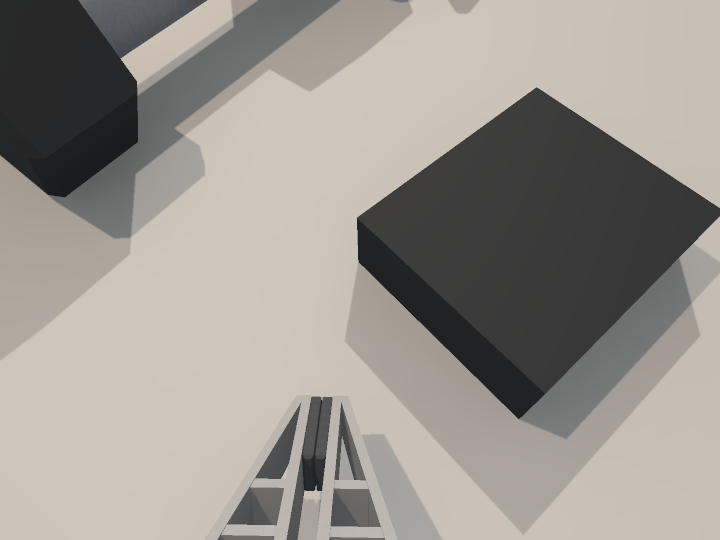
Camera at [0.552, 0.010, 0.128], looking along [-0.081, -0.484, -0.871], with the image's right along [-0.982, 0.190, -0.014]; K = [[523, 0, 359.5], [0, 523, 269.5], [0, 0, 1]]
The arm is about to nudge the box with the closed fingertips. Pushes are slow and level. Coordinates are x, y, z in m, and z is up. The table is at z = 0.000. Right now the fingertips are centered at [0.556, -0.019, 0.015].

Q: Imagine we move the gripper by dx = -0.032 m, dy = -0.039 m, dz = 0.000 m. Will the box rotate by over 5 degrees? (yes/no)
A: yes
